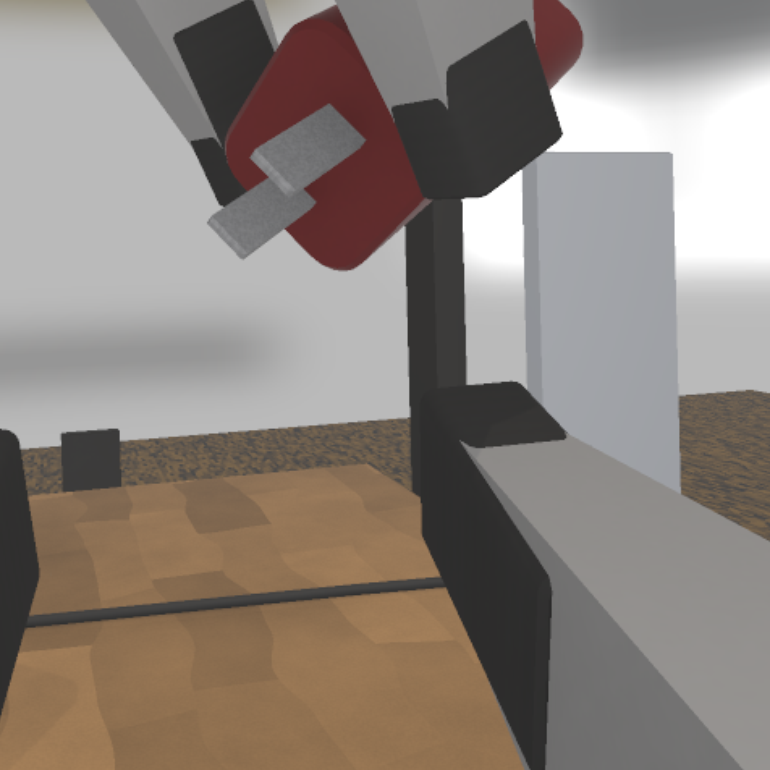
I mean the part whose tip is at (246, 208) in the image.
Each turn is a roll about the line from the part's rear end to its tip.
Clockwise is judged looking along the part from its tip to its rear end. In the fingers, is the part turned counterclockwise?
yes

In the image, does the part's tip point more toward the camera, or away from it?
toward
